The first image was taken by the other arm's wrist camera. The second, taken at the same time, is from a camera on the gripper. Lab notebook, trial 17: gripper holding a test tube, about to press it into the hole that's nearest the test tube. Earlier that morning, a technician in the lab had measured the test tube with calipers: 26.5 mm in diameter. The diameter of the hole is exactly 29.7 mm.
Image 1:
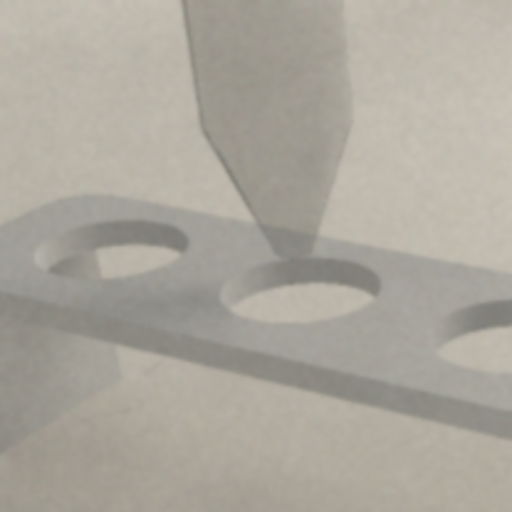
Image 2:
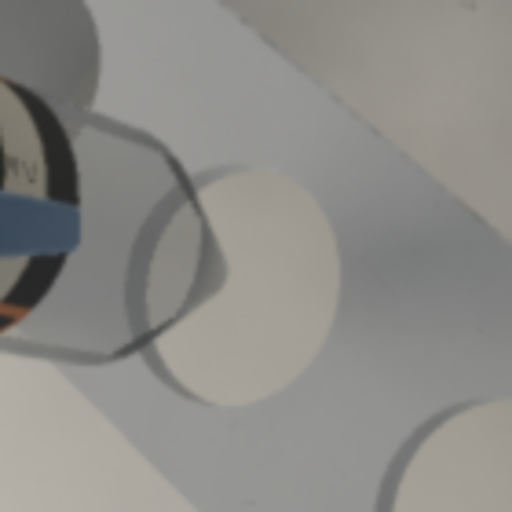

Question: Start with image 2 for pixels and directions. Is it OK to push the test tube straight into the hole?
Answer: Yes. It's lined up and straight, so push it straight in.

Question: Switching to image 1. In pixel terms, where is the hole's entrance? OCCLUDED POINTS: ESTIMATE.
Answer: [301, 289]

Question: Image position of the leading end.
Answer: [293, 252]

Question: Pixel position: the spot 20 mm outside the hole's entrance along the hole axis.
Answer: [288, 183]

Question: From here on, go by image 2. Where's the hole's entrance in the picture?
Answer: [229, 283]

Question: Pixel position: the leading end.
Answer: [203, 272]

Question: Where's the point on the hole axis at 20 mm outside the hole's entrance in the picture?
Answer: [143, 261]

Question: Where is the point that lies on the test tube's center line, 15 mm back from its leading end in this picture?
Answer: [136, 254]

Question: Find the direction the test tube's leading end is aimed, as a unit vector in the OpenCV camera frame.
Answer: [0.45, 0.14, 0.88]

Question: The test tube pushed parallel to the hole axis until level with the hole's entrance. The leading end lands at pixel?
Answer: [233, 280]

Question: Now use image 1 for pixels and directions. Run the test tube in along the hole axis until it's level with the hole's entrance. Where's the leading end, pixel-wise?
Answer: [298, 290]
